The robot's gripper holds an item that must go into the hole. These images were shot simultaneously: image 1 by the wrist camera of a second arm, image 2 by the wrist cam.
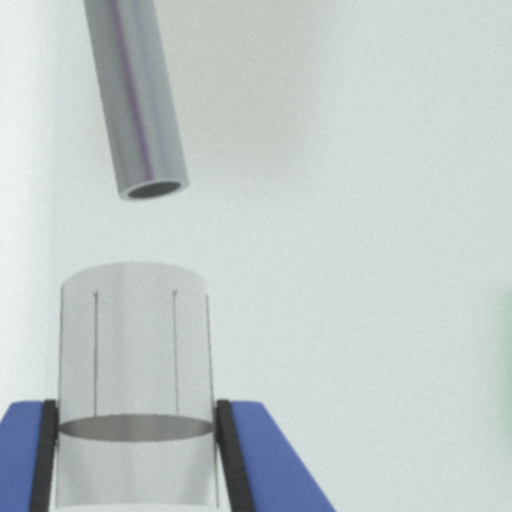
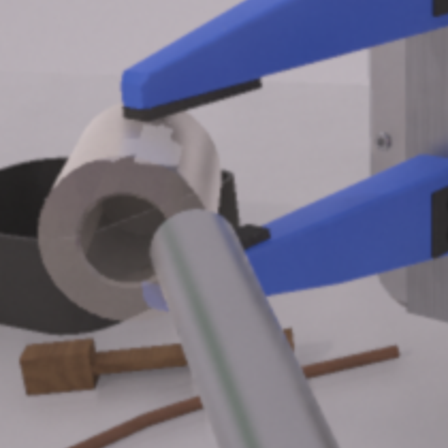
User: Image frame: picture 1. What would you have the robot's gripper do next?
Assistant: Tilt the item's tail end 9 deg to the right and 14 deg further from the camera, pivoting on its tip. Shift the item 4.2 mm to the left and 12.3 mm further from the camera. Then slide it straight in.
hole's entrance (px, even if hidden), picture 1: (134, 291)
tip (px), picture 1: (154, 190)
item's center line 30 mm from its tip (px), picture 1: (126, 42)
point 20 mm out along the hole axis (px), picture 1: (133, 202)
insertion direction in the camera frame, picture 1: [0.00, 0.94, -0.35]
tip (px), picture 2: (194, 249)
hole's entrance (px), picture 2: (126, 241)
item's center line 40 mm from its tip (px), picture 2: (255, 395)
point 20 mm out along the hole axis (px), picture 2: (112, 284)
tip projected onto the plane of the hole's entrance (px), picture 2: (199, 217)
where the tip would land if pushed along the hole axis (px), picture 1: (156, 266)
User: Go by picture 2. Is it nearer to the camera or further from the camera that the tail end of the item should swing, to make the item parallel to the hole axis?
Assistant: nearer
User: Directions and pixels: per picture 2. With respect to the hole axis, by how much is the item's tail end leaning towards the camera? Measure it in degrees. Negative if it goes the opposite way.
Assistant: -6
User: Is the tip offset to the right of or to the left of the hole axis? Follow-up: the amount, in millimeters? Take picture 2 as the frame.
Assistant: right, 10.8 mm
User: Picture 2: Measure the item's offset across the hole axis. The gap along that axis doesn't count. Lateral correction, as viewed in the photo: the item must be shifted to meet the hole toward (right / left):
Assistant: Left
